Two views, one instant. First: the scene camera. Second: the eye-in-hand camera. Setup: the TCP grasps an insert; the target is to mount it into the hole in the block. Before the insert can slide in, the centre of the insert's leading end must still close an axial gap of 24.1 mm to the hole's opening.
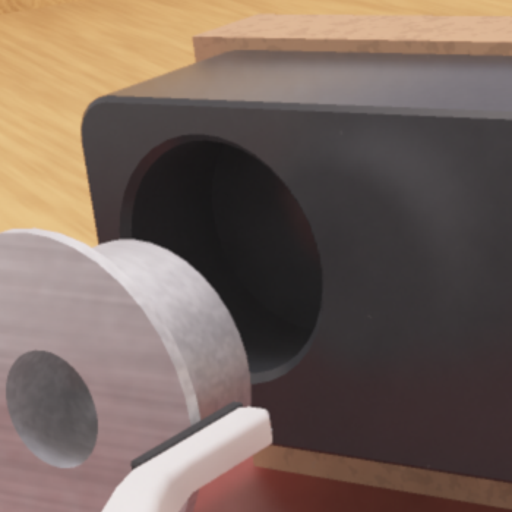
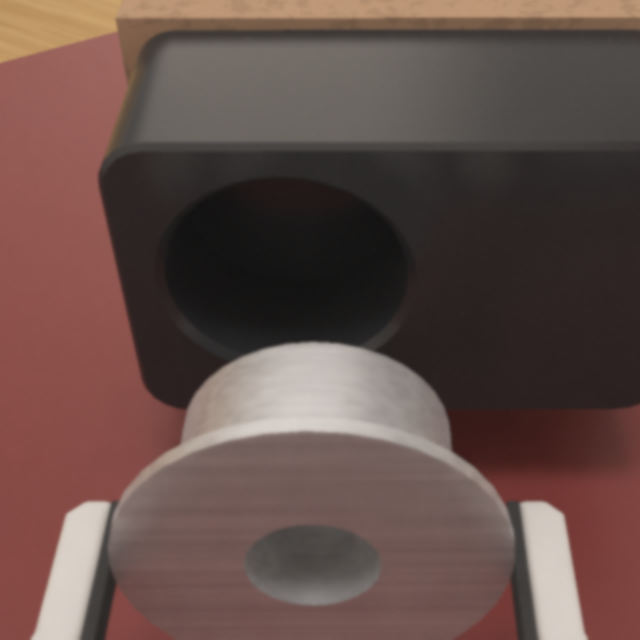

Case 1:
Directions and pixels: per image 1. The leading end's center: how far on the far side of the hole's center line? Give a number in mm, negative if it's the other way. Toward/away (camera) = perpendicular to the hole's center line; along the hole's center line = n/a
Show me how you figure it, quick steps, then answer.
Image 1: leading end at [149, 363], hole at [218, 261]
Image 2: leading end at [317, 439], hole at [286, 283]
Let g be the gap along the axis, d the offset away from image 1's camera, and s the offset downward in image 1
s ≈ 9.0 mm
In image 1 it looks 15.3 mm out along the axis: 0.69 g + 0.72 d - 0.01 s = 15.3
In image 2 it looks 6.1 mm across the axis (right is positive): -0.85 d + 0.52 s = 6.1
Solving: g = 24.0 mm, d = -1.7 mm
So: -1.7
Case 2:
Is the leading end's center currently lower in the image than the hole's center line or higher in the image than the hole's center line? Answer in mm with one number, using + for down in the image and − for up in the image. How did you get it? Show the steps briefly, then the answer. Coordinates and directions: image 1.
Leading end at [149, 363], hole at [218, 261]
Gap along the axis ≈ 24.1 mm
Pushed straight in, it lands at [252, 310]
Its miss has a component of 59.2 px down in the image
Scale that way ≈ 6.6 px/mm
Offset = 59.2 / 6.6 = 9.0 mm
So: 9.0
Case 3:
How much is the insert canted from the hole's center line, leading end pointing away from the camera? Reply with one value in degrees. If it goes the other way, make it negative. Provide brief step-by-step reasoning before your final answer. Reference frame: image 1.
Leading end at [149, 363]
20 mm back along its center line: [53, 408]
If it were straight, that would be at [53, 413]
The difference has a component of 2.3 px towards the camera
At about 4.84 px/mm, that's 2.3 / 4.84 = 0.5 mm
Its rear end leans asin(0.5 / 20) = 1° that way, so its leading end points away from the camera
So: 1
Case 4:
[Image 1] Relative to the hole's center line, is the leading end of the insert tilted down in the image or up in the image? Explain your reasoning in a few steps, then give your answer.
Leading end at [149, 363]
20 mm back along its center line: [53, 408]
If it were straight, that would be at [53, 413]
The difference has a component of 4.7 px up in the image
At about 7.4 px/mm, that's 4.7 / 7.4 = 0.6 mm
Its rear end leans asin(0.6 / 20) = 2° that way, so its leading end points down in the image
So: down
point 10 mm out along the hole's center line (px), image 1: [176, 281]
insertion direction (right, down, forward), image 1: [0.56, -0.33, 0.76]
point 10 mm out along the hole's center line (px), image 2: [282, 329]
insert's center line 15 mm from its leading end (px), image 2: [314, 529]
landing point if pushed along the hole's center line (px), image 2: [322, 318]
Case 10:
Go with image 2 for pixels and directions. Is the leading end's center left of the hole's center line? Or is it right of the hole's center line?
right
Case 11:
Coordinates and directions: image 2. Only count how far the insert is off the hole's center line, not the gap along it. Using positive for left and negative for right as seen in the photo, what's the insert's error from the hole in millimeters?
-5.9 mm
